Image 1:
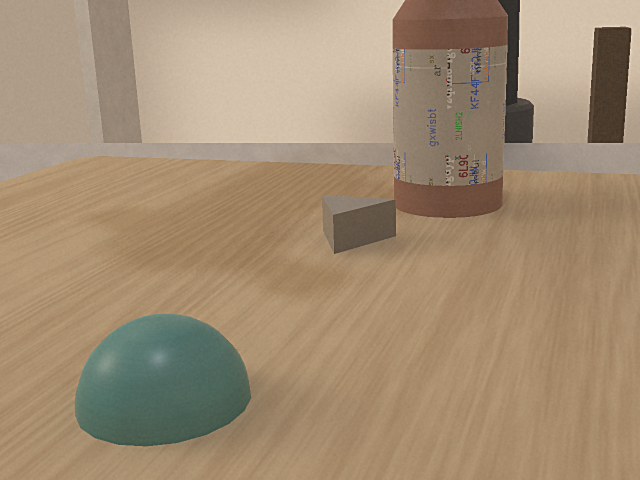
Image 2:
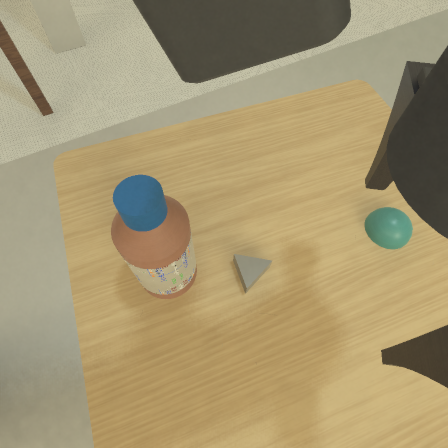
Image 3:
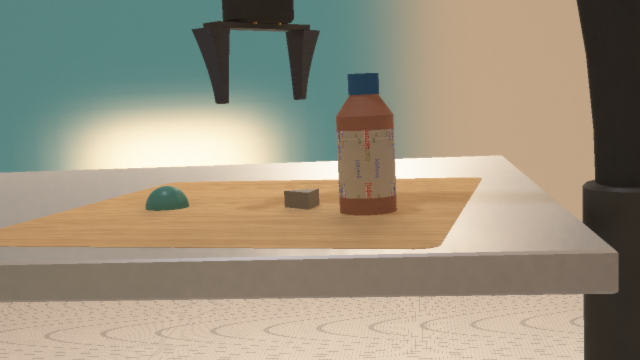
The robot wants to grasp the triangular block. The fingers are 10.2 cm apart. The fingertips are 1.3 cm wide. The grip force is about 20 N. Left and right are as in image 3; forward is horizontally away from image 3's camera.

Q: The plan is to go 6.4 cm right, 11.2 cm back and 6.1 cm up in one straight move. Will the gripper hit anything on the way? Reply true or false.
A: false
